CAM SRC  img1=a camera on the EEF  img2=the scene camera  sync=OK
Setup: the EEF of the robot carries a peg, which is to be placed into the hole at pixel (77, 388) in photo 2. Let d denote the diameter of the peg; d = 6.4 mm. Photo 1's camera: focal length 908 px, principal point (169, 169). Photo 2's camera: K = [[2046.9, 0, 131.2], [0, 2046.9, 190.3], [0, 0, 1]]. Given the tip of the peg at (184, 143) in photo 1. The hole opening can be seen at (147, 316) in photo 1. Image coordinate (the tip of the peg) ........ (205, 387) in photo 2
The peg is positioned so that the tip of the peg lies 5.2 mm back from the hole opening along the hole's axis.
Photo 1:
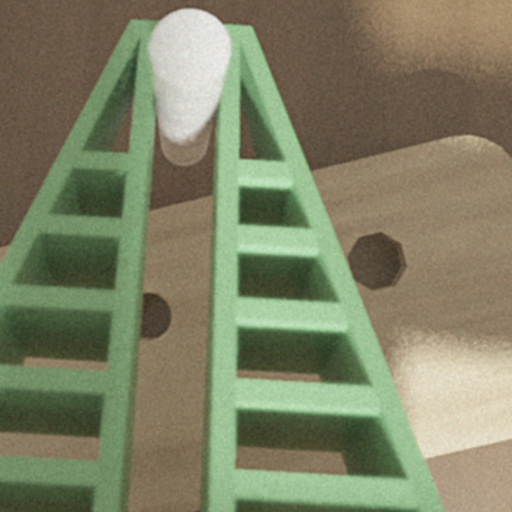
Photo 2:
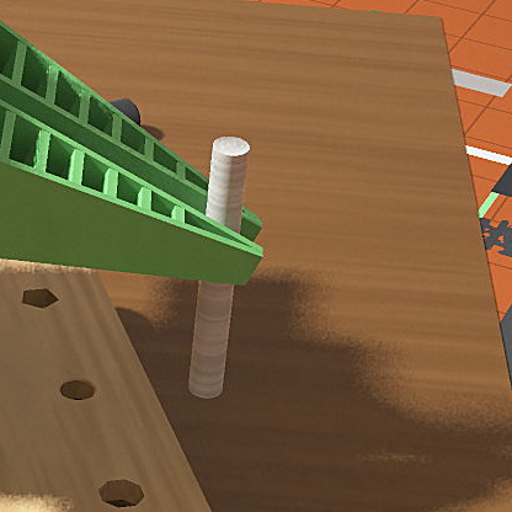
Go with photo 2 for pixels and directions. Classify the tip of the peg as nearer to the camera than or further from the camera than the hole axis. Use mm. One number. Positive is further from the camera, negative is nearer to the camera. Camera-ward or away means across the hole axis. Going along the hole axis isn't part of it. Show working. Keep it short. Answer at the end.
Tip at (205, 387), hole at (77, 388)
Gap along the axis ≈ 5.2 mm
Pushed straight in, it lands at (203, 410)
Its miss has a component of 10.9 px nearer to the camera
Scale that way ≈ 3.01 px/mm
Offset = 10.9 / 3.01 = 3.6 mm
So: -3.6

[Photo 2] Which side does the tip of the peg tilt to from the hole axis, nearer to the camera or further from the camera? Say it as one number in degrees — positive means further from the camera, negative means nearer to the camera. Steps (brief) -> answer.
If it were straight, the peg would be seen about 56° from end-on
It's seen about 52° from end-on
Its rear end leans 56 - 52 = 4° nearer to the camera, so its tip points further from the camera
So: 4
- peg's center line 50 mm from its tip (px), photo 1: (189, 59)
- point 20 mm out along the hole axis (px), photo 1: (131, 324)
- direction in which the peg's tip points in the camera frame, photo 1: [0.01, 0.11, 0.99]
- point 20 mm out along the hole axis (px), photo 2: (82, 300)
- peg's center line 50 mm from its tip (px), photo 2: (229, 162)
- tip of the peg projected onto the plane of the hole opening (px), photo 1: (186, 148)
